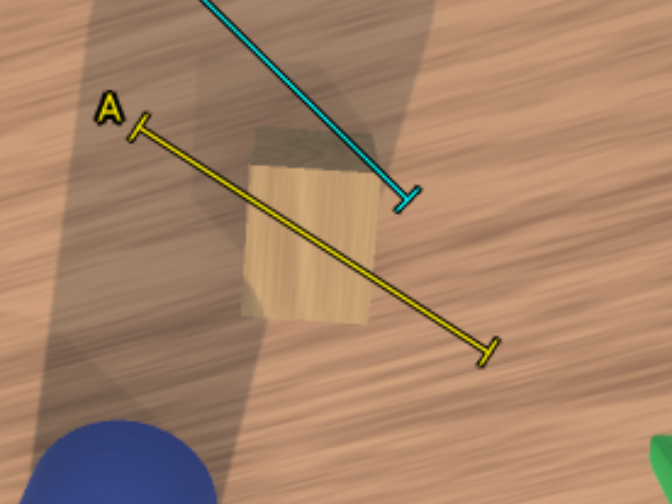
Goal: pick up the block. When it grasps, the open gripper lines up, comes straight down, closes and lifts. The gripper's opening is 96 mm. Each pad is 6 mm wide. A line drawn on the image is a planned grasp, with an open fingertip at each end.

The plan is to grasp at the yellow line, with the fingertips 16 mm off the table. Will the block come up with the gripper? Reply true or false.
true
